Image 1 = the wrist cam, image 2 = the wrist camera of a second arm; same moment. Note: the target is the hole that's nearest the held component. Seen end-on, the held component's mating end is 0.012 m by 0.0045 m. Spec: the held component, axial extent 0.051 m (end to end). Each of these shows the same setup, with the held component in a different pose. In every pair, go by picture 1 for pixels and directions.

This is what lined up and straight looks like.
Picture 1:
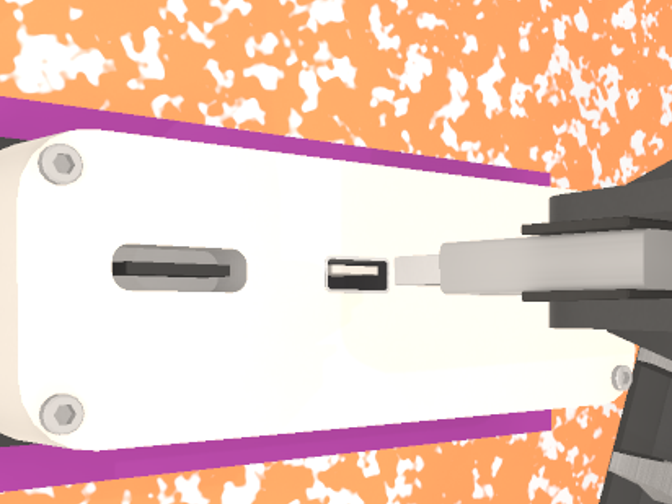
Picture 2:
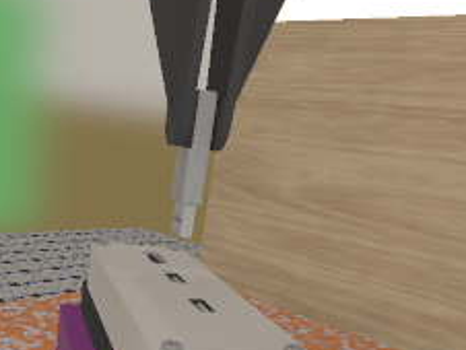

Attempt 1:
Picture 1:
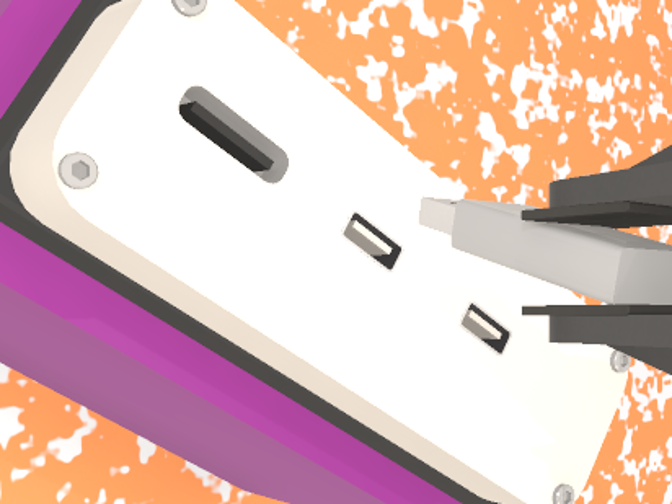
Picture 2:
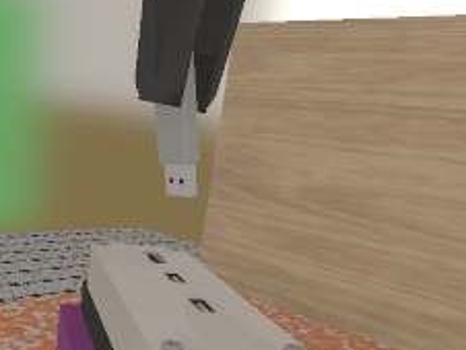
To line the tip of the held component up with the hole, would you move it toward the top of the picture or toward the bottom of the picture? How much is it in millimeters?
down, 4.4 mm
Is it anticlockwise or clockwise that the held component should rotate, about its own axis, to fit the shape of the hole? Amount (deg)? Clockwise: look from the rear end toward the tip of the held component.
clockwise, 30.5 deg
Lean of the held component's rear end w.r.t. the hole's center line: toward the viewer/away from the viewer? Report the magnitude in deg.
toward, 6.4 deg
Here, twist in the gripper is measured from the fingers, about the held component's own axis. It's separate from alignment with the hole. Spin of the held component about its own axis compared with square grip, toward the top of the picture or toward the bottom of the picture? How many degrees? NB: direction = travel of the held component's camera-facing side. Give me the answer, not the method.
up, 0.8 deg
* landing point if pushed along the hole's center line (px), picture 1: (346, 219)
